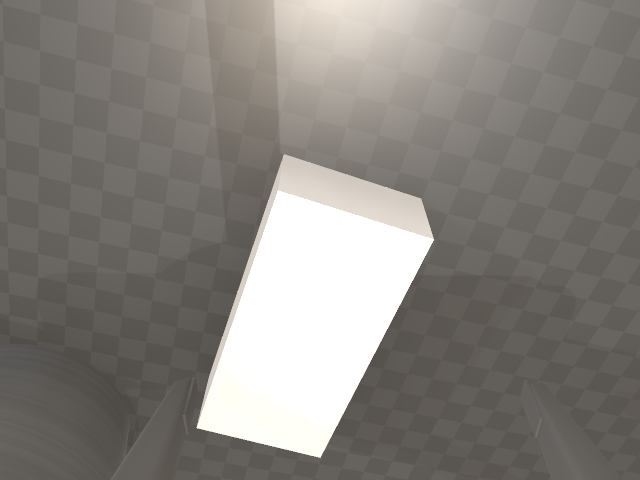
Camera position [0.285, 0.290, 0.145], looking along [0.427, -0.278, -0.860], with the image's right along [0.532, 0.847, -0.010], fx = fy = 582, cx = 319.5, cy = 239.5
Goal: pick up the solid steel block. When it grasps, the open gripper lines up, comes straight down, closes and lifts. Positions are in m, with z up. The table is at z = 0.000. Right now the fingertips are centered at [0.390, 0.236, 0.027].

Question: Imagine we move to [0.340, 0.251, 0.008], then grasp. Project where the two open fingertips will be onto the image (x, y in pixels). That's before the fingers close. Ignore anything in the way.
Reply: [139, 193] and [482, 195]

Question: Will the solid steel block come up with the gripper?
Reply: No.
